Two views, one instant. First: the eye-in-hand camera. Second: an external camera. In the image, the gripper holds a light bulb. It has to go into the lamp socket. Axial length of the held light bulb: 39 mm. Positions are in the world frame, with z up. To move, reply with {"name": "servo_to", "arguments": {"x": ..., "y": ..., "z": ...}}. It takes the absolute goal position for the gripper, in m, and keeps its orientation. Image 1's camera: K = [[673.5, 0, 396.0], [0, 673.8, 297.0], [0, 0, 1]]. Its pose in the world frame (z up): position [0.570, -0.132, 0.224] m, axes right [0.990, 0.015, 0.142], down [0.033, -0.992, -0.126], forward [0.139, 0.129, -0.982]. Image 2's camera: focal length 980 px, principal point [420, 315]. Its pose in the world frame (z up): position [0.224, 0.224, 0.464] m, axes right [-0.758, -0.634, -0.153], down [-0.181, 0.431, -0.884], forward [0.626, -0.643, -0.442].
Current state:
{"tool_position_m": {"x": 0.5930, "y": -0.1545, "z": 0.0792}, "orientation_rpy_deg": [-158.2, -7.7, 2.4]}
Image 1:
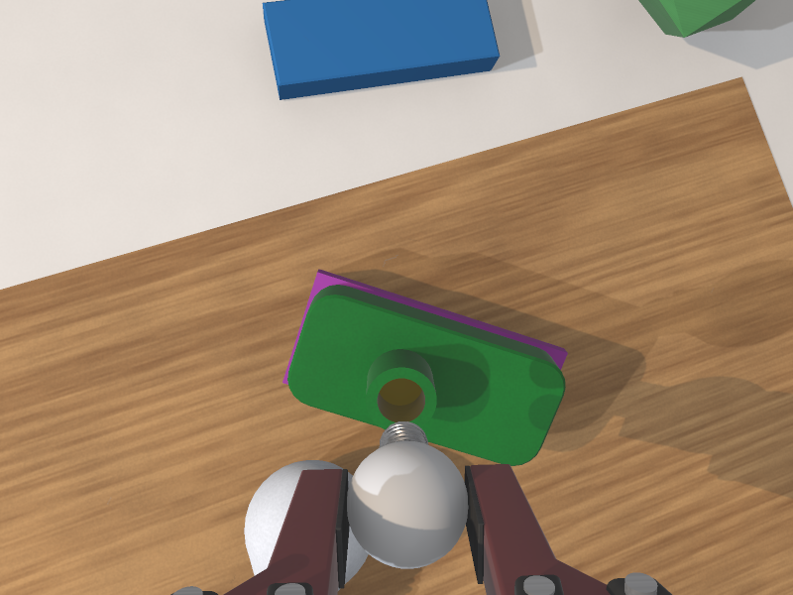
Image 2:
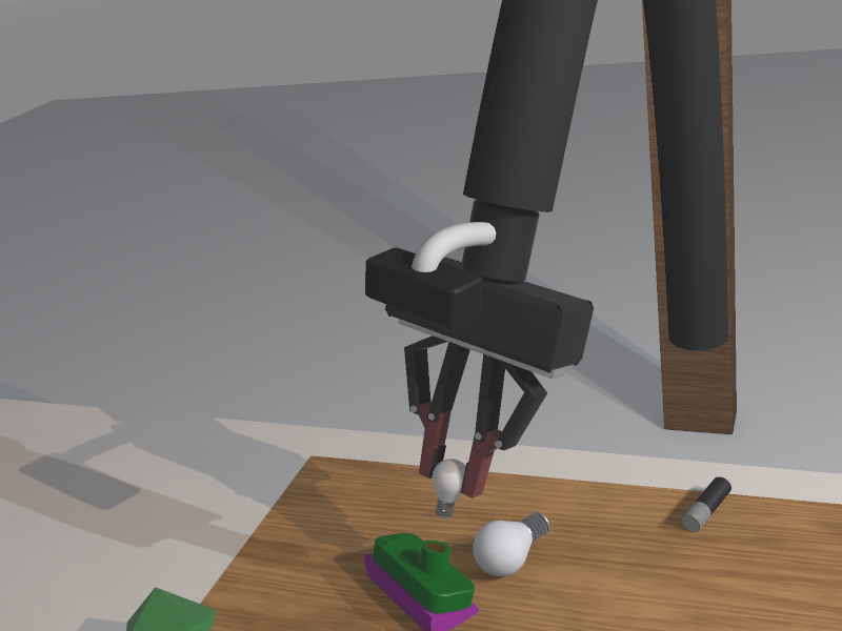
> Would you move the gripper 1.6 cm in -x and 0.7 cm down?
{"name": "servo_to", "arguments": {"x": 0.5770, "y": -0.1545, "z": 0.0722}}

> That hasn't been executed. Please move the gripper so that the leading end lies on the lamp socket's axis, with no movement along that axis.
{"name": "servo_to", "arguments": {"x": 0.5929, "y": -0.1538, "z": 0.0795}}
